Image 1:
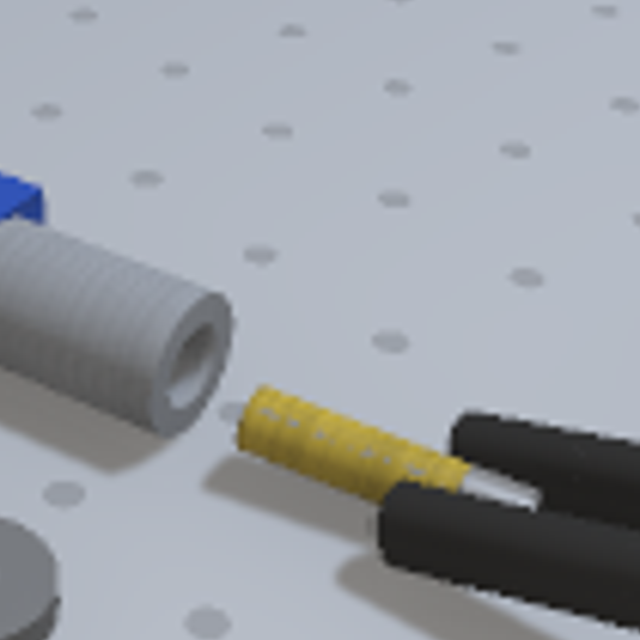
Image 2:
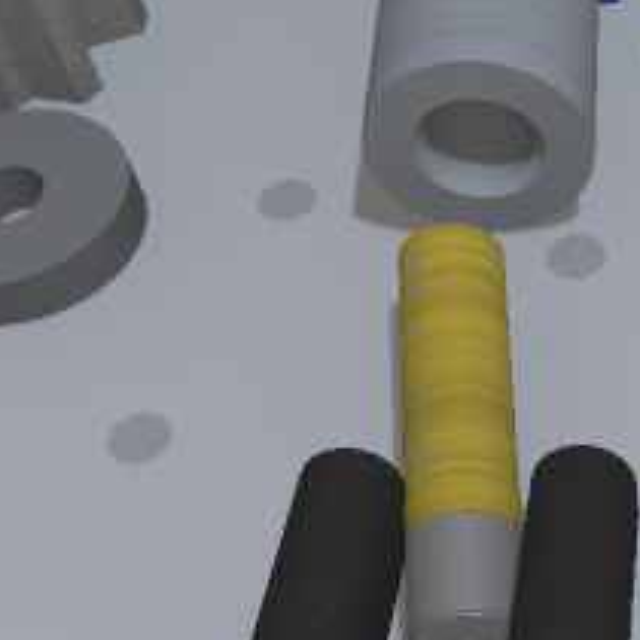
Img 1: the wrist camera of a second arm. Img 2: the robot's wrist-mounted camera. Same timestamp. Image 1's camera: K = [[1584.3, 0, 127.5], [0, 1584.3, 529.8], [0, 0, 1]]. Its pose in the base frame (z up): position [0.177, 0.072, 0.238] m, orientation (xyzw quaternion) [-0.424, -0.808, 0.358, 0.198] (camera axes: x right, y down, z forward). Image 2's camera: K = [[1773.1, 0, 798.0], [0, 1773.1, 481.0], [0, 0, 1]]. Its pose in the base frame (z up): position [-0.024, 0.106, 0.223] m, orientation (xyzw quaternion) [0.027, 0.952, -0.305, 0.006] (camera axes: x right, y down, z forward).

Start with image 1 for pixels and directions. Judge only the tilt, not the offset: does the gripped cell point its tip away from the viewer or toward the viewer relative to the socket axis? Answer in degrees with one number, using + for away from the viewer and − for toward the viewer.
-6
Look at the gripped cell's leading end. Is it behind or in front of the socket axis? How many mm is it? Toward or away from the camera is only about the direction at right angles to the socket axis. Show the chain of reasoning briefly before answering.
Image 1: tip at [249, 416], socket at [192, 366]
Image 2: tip at [451, 255], socket at [479, 150]
Let g be the gap along the axis, d the offset away from image 1's camera, and s the offset downward in image 1
s ≈ 3.8 mm
In image 1 it looks 10.8 mm out along the axis: 0.91 g + 0.41 d = 10.8
In image 2 it looks -1.9 mm across the axis (right is positive): 0.89 d - 0.46 s = -1.9
Solving: g = 11.9 mm, d = -0.2 mm
=> in front, 0.2 mm
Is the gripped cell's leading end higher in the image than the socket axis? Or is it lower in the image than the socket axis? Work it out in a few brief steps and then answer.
Tip at [249, 416], socket at [192, 366]
Gap along the axis ≈ 12.0 mm
Pushed straight in, it lands at [183, 389]
Its miss has a component of 24.8 px toward the bottom of the picture
Scale that way ≈ 6.53 px/mm
Offset = 24.8 / 6.53 = 3.8 mm
=> lower
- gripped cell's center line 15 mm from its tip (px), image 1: [340, 452]
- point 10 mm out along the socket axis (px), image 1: [248, 389]
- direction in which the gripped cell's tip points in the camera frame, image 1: [-0.87, -0.38, 0.32]
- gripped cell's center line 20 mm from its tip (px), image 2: [458, 417]
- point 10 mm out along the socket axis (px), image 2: [473, 220]
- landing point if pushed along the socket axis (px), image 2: [458, 170]
